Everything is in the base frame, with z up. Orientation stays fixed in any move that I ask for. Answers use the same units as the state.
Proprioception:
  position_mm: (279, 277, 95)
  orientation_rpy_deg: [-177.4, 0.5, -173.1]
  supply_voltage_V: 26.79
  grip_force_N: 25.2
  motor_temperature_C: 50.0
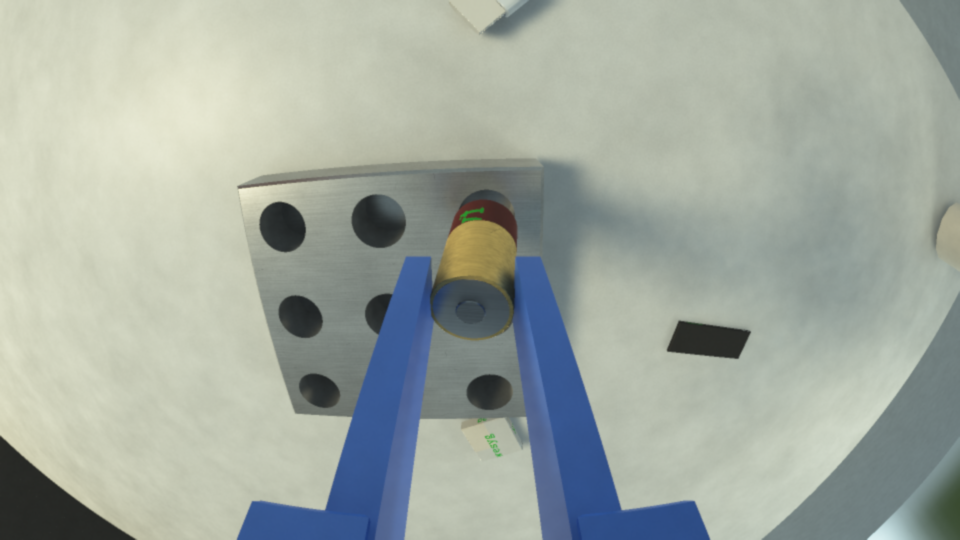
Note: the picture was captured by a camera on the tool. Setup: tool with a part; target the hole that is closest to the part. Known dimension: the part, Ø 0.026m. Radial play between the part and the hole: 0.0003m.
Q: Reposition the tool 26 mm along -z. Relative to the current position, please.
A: (0, 0, -26)
